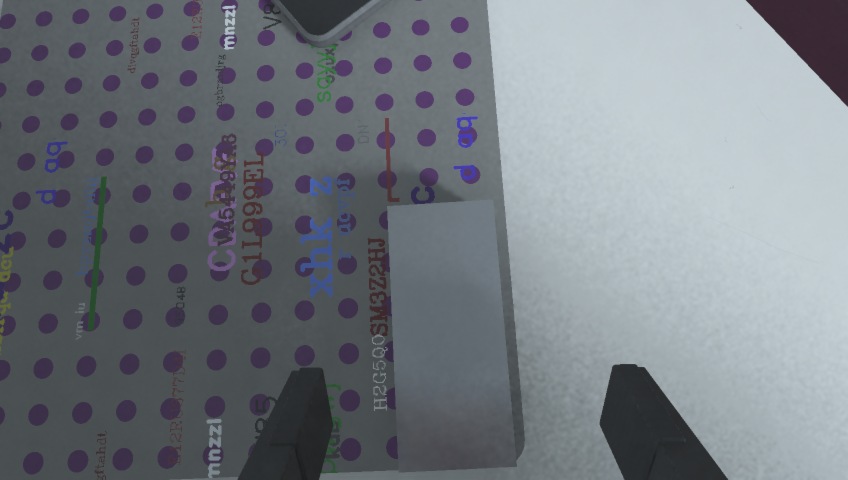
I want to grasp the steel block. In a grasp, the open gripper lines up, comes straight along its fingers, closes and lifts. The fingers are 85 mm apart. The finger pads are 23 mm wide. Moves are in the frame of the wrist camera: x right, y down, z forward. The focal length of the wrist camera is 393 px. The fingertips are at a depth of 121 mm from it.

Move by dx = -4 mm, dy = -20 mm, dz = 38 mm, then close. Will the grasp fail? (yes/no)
no
